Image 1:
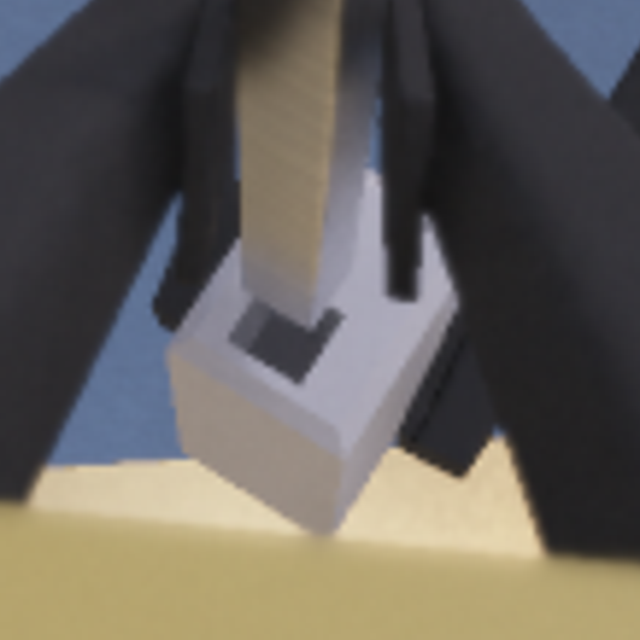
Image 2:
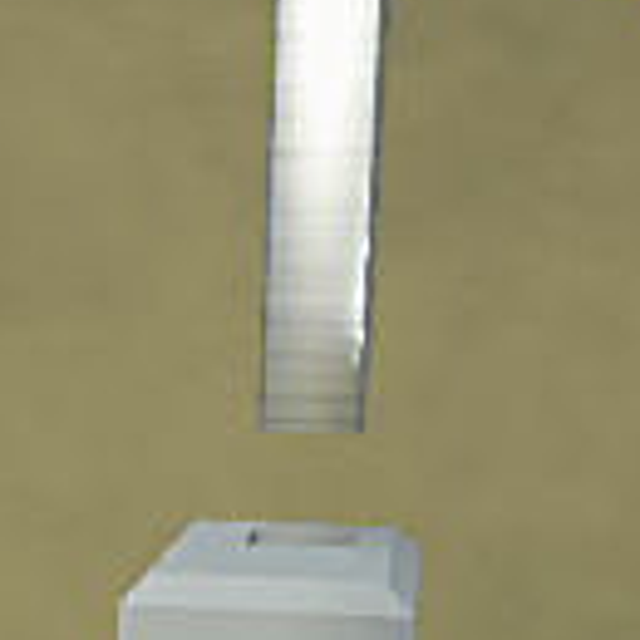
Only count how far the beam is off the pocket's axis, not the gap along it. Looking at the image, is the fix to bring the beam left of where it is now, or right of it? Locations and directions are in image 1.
The fix is to bring it left.

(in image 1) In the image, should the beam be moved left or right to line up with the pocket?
Left

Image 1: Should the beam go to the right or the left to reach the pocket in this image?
The left

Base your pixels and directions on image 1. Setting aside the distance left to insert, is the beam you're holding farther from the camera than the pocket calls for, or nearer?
Farther

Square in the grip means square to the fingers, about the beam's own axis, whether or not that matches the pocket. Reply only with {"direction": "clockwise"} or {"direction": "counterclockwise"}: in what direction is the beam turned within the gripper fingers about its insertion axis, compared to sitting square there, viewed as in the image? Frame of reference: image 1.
{"direction": "clockwise"}
